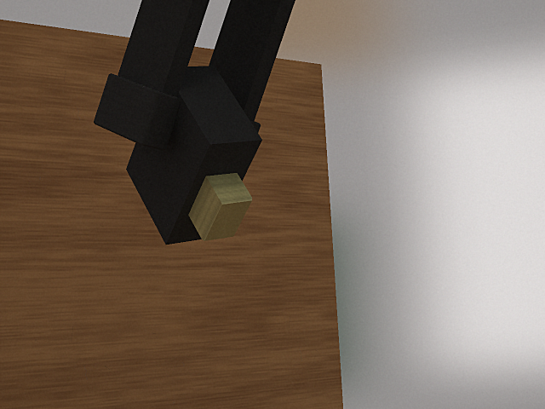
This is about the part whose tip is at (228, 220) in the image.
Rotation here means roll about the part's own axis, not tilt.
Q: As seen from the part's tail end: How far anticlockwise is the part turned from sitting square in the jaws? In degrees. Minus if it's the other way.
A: -20

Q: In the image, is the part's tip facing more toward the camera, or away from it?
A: toward
